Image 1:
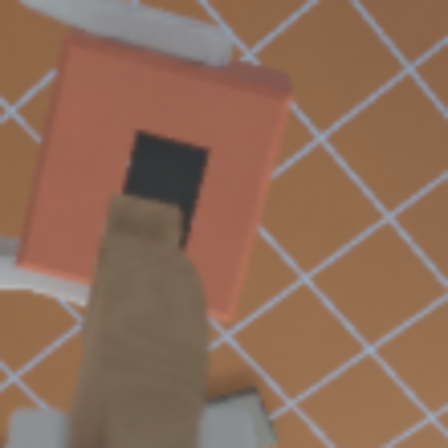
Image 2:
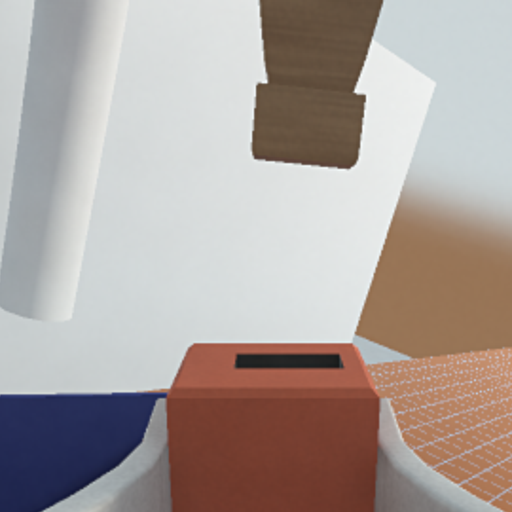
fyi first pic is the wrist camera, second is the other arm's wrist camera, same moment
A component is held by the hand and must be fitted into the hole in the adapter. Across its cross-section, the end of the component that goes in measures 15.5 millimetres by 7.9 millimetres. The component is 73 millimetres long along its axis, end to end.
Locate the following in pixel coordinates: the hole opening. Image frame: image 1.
[157, 205]

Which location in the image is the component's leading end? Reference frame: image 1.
[130, 262]

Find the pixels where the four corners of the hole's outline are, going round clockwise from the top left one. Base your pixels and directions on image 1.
[136, 129], [211, 148], [178, 279], [105, 260]

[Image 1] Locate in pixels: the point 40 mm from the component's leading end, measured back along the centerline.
[130, 397]

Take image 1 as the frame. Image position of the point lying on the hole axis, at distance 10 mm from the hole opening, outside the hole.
[153, 218]

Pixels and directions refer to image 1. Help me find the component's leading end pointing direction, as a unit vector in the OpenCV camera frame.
[-0.03, -0.46, 0.89]

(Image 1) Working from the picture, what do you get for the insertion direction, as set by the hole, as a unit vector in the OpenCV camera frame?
[0.04, -0.35, 0.94]

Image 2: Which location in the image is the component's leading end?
[303, 162]

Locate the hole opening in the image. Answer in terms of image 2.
[288, 360]

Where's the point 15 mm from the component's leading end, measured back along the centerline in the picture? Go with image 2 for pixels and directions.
[314, 50]

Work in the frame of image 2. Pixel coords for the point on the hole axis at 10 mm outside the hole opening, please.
[289, 300]

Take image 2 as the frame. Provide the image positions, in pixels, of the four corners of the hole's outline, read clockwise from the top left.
[236, 353], [339, 353], [344, 368], [233, 368]

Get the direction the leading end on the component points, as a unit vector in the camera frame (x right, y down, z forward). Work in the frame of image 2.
[-0.10, 0.95, 0.28]

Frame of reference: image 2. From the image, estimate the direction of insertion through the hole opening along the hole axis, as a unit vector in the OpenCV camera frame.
[0.00, 0.93, 0.37]

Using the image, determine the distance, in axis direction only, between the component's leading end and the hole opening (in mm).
30.6 mm

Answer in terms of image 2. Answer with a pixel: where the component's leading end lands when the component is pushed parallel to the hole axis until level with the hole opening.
[300, 362]

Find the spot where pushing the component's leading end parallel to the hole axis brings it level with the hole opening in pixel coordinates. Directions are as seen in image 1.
[145, 217]

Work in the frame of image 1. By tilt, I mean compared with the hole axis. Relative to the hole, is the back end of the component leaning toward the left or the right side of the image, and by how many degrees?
Toward the right side, 4 degrees

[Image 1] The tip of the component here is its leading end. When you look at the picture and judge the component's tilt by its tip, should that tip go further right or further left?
The tip should go further right.

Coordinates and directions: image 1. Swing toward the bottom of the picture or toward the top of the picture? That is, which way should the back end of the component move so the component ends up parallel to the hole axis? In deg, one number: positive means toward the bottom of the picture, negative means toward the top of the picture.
-7

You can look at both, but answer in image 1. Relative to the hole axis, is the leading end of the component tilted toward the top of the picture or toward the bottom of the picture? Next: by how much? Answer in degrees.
up, 7°

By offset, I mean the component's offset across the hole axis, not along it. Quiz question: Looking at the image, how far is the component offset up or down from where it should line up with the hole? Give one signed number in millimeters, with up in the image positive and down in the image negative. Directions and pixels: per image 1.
-1.6 mm

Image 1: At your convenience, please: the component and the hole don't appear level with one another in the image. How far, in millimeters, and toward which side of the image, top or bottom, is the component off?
Toward the bottom, 1.6 mm

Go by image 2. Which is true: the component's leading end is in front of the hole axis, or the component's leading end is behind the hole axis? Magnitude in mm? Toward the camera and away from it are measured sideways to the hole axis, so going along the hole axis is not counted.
in front, 1.1 mm

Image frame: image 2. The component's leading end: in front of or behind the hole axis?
in front
